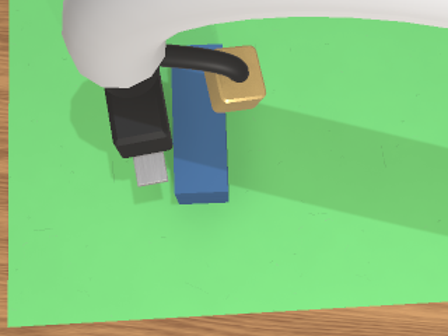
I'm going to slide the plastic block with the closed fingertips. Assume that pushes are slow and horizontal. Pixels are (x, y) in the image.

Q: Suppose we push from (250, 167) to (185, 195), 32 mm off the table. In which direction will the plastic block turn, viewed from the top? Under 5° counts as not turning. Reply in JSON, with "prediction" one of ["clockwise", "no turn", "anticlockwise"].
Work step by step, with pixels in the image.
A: In the image, it goes mostly left.
The center of mass is at (200, 125). Projected to the push's height, it's at (199, 121).
The push's line passes below the center of mass.
Pushing left, below the center of mass, turns it clockwise.
Answer: {"prediction": "clockwise"}
